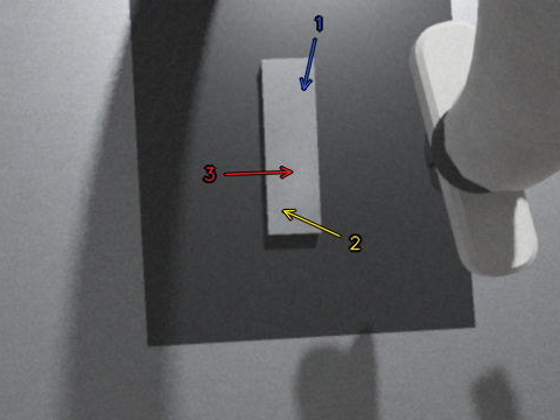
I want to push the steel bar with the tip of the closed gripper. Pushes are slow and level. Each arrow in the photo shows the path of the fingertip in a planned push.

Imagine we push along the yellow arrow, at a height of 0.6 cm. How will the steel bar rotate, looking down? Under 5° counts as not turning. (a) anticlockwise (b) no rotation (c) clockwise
c

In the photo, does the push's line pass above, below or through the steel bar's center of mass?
Below it

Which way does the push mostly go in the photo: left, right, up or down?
left

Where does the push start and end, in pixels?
From [339, 236] to [284, 211]
